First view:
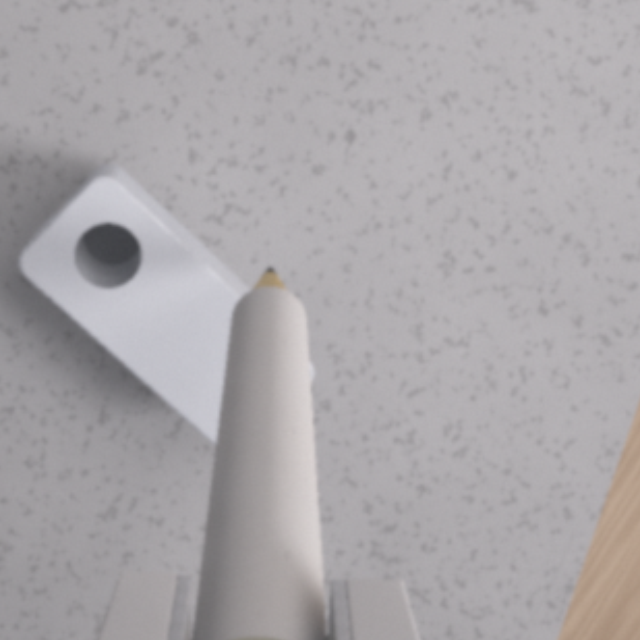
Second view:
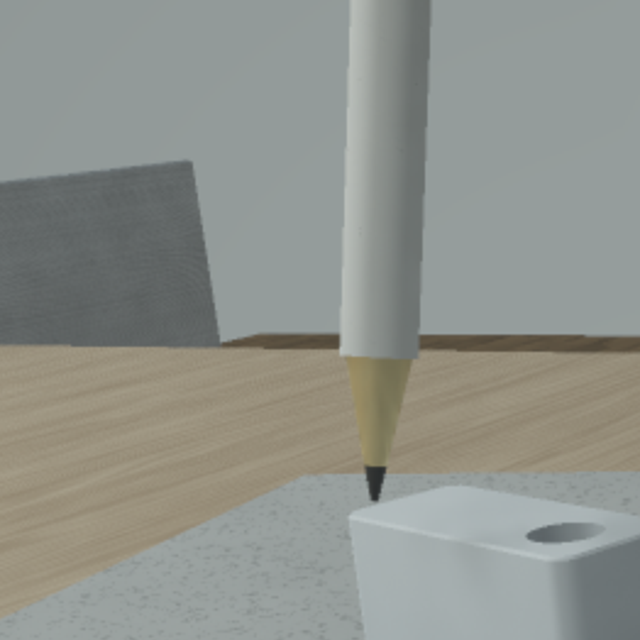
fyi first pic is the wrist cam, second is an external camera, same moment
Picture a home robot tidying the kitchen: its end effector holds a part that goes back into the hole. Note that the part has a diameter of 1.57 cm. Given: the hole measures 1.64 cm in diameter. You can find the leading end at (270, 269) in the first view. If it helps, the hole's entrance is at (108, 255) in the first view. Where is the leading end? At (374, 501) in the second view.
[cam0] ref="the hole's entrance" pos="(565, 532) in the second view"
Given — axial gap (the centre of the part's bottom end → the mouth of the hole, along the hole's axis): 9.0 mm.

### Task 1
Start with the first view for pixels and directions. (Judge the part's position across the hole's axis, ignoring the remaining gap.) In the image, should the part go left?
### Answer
Yes

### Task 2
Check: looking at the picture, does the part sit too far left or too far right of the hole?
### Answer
Too far right

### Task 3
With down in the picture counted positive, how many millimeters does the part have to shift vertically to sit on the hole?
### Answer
-2.5 mm

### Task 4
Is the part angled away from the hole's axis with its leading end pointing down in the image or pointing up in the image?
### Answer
up

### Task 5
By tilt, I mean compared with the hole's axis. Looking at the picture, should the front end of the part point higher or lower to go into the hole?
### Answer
lower

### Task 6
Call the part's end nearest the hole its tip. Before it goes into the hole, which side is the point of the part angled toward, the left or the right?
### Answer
It's angled toward the right.

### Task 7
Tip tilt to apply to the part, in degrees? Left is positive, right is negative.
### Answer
+8°
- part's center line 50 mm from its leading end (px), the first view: (267, 367)
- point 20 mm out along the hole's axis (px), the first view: (103, 274)
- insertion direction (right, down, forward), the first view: [-0.12, -0.14, 0.98]
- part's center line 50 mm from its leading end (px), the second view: (382, 252)
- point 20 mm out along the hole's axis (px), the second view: (555, 436)
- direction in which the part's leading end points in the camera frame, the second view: [-0.06, 0.99, 0.14]
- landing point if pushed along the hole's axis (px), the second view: (380, 543)
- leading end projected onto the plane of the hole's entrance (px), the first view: (265, 262)
